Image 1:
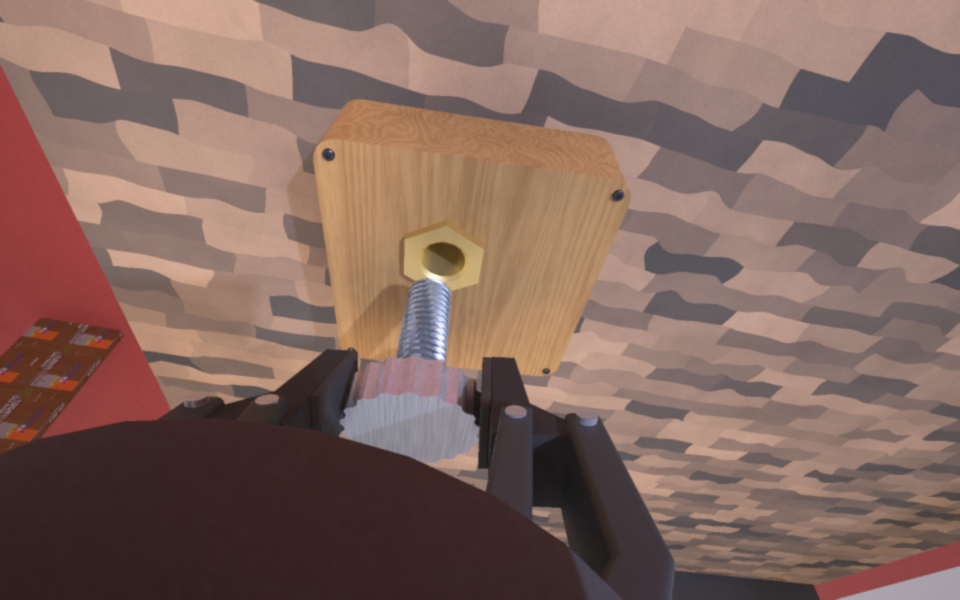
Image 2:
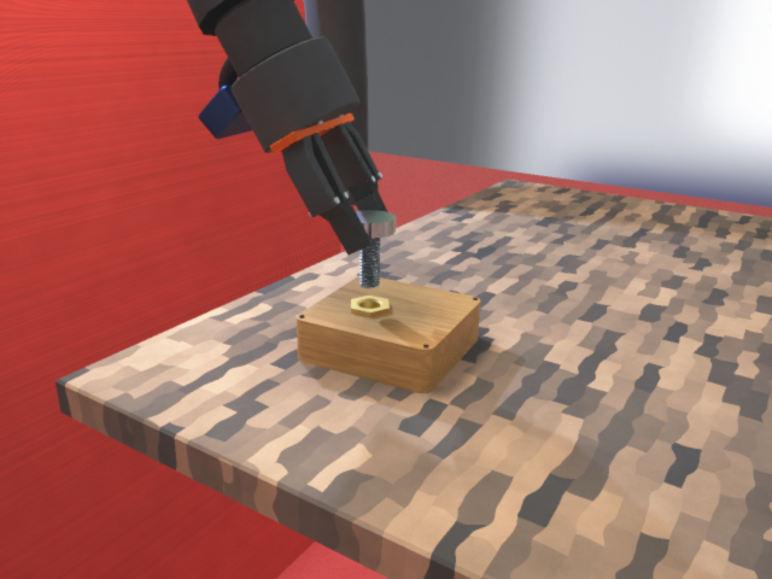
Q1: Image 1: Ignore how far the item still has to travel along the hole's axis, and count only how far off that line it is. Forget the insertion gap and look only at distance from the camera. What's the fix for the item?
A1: Move it toward the camera.
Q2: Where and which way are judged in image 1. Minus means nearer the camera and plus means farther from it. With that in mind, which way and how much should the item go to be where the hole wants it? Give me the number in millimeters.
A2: -1 mm
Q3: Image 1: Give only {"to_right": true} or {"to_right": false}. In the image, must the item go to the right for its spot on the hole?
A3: {"to_right": true}
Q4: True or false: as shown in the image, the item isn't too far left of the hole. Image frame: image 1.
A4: False
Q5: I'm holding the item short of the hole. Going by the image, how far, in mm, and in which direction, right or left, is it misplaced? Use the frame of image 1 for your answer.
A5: 3 mm, left
